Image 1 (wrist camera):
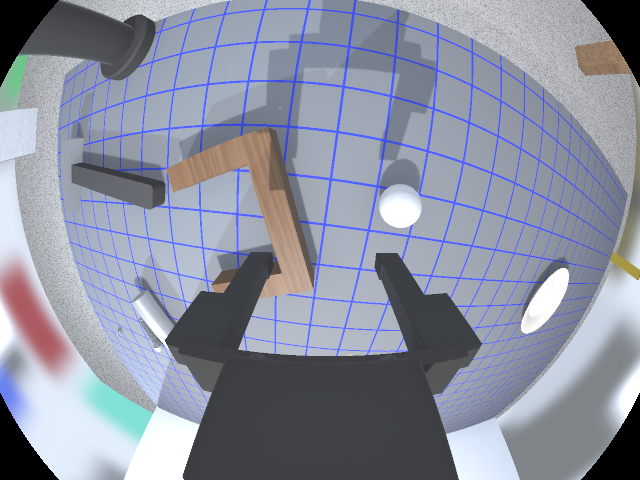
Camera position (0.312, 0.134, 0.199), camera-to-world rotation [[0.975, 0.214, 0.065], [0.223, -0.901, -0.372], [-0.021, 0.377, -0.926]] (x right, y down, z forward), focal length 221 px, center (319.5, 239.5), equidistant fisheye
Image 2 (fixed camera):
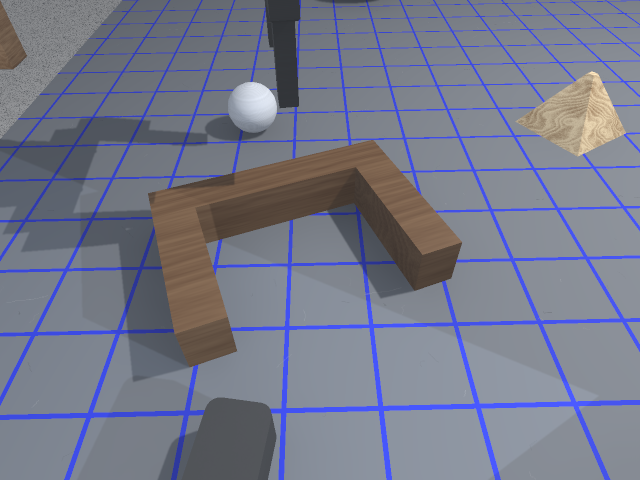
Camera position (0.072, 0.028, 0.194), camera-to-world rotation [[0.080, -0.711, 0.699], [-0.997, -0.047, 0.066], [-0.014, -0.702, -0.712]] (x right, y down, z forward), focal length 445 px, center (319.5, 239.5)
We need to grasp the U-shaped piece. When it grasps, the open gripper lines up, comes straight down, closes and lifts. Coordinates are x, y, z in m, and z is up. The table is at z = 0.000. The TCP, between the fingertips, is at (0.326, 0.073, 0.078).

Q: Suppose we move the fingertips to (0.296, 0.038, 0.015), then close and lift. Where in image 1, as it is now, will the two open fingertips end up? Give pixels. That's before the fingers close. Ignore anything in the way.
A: (252, 254) and (318, 255)

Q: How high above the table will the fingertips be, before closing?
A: 0.015 m

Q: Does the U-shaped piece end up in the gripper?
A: Yes
